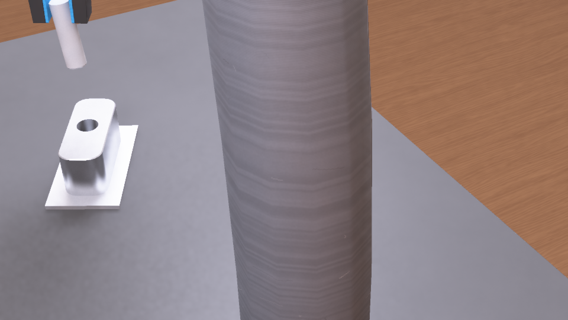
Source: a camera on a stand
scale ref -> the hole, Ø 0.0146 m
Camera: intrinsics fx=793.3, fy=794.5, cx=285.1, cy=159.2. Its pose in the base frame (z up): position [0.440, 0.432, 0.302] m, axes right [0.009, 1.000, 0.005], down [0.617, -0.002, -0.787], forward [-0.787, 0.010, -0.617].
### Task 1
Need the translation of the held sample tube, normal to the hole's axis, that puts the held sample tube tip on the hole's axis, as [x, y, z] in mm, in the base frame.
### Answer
[1.6, 0.1, 0.0]

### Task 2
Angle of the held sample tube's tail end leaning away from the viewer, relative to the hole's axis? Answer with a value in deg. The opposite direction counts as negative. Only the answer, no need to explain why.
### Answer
7

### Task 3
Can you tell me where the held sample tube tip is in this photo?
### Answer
(77,65)

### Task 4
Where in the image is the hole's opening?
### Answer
(87,125)

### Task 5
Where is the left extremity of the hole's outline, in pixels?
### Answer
(76,127)

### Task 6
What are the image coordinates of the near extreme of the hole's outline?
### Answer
(88,131)

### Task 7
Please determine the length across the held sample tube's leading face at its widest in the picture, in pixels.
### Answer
19 px

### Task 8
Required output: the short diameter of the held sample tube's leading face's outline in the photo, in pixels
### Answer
7 px

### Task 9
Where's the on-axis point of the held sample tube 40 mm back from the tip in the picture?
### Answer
(60,6)

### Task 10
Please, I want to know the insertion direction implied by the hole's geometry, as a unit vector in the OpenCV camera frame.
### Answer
[0.00, 0.79, 0.62]

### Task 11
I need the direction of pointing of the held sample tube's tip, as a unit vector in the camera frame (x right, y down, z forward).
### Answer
[0.11, 0.84, 0.54]

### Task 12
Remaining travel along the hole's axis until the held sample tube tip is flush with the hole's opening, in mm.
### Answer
46.3 mm

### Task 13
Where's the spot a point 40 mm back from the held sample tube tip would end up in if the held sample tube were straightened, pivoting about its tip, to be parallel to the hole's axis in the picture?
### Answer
(66,9)

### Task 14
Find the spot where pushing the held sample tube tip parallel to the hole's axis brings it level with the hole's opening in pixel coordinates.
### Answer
(87,123)
